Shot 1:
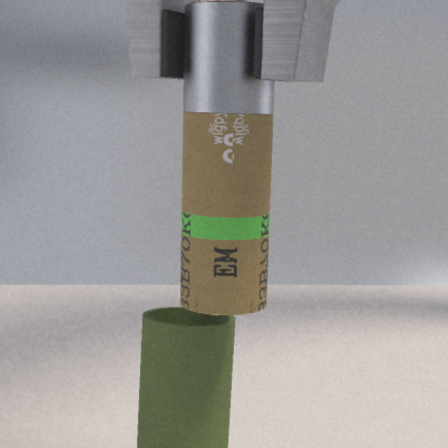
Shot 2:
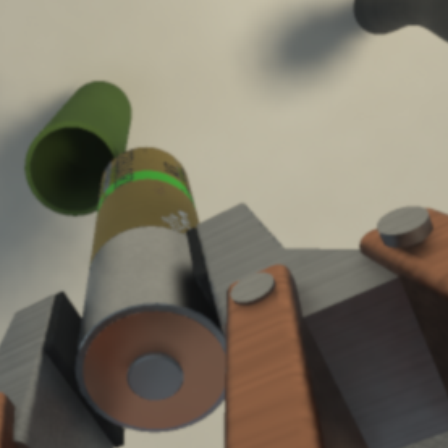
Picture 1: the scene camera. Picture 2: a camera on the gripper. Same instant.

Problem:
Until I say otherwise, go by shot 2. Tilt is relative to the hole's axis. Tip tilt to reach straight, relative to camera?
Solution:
3° away from the camera.
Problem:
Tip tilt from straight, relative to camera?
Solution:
3° toward the camera.
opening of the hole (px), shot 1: (189, 316)
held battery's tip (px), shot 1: (223, 304)
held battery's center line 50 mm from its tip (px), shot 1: (228, 95)
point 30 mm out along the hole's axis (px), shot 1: (194, 202)
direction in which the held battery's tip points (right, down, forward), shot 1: [-0.03, 0.98, 0.18]
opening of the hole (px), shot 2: (73, 170)
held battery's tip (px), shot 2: (144, 189)
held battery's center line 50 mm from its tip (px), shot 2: (150, 295)
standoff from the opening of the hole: 6.7 mm
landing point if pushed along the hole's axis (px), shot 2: (145, 181)
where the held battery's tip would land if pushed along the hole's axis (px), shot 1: (221, 331)
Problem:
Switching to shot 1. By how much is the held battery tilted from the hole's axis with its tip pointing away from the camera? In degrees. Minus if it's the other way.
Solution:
3
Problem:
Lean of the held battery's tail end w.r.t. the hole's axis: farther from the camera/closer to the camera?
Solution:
closer
